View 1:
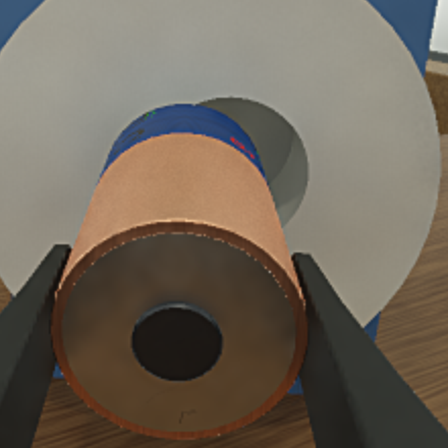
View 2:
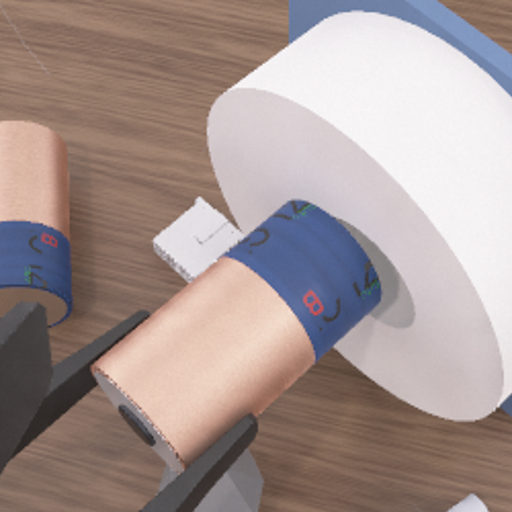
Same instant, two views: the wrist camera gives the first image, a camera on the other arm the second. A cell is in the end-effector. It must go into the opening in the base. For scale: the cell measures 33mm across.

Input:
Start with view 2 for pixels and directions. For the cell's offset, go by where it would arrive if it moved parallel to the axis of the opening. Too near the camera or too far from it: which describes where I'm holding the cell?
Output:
Too far from it.

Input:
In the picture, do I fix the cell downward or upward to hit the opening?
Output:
Fix it downward in the picture.
